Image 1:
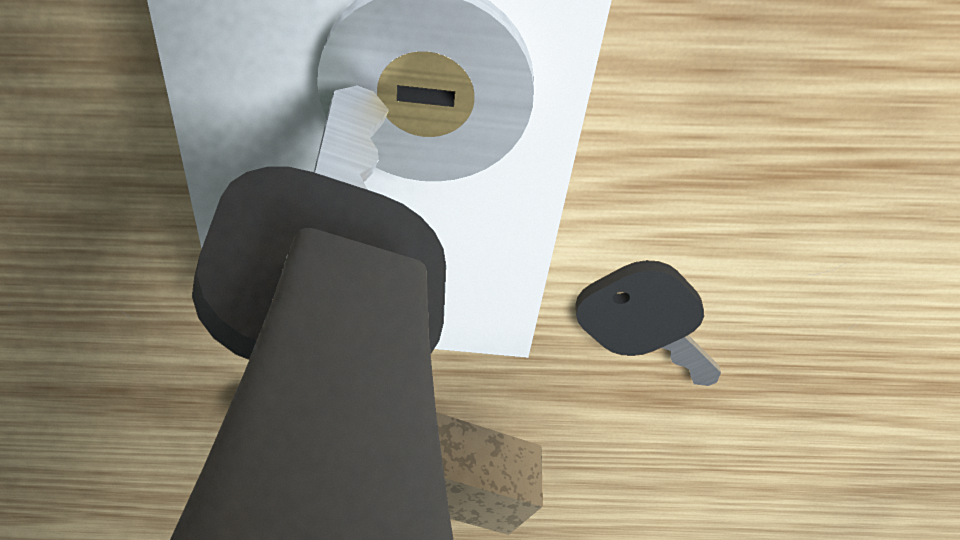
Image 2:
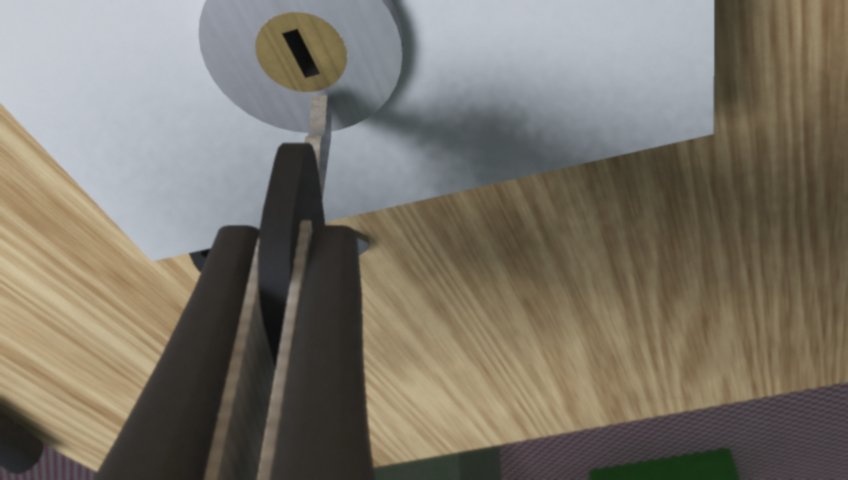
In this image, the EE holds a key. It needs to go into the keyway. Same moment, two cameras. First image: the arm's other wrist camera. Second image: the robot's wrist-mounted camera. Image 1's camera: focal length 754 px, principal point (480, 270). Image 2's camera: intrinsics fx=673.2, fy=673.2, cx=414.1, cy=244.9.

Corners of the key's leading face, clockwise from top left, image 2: (315, 98), (330, 98), (331, 110), (317, 110)
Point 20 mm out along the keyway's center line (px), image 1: (411, 183)
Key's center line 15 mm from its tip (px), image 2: (314, 164)
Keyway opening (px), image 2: (301, 53)
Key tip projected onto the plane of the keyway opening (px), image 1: (364, 89)
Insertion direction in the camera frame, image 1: [0.03, -0.70, 0.71]
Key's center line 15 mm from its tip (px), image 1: (350, 161)
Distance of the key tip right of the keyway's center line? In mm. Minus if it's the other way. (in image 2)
4.8
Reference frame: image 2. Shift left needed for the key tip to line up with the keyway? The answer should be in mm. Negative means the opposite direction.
4.8
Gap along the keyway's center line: 1.5 mm
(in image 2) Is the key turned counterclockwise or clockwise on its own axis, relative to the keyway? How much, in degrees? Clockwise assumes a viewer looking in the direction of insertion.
18° clockwise
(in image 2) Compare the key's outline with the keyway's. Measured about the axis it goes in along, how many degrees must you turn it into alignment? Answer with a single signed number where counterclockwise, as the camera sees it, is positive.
+18 degrees
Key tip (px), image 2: (323, 104)
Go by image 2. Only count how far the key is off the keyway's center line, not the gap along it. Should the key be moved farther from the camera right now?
No
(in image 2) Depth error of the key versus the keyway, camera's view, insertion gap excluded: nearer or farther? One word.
farther
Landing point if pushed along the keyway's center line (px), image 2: (324, 99)
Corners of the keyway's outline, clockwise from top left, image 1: (397, 84), (455, 91), (454, 107), (396, 101)
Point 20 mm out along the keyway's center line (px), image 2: (283, 138)
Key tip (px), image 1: (362, 95)
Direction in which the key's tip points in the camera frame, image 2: [0.00, -0.72, 0.69]
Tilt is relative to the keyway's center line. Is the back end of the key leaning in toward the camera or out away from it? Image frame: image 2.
toward
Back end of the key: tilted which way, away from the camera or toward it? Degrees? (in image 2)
Toward the camera, 2°
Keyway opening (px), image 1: (425, 96)
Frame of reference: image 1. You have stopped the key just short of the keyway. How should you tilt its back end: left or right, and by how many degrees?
Left, 2°
